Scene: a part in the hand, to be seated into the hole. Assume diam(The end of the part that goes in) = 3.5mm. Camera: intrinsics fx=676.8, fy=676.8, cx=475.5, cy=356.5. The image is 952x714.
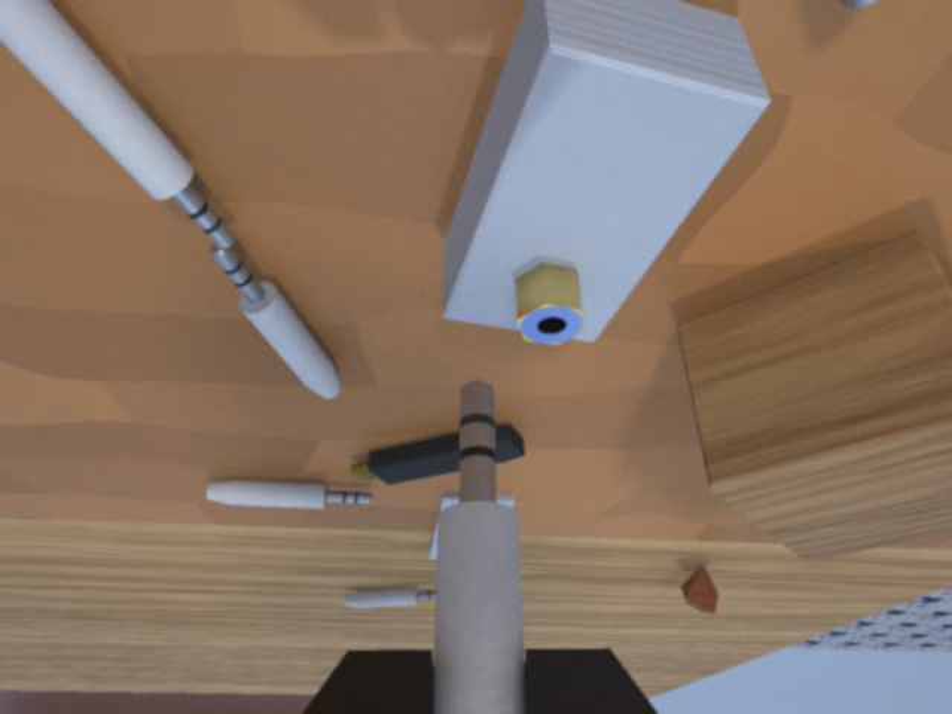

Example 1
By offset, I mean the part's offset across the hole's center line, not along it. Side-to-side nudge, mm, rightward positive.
9.3 mm
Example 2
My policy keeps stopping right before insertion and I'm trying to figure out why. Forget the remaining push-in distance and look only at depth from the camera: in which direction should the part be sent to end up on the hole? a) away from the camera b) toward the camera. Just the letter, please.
a
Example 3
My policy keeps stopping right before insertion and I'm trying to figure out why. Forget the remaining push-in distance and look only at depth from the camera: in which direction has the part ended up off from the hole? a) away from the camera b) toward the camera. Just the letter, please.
b
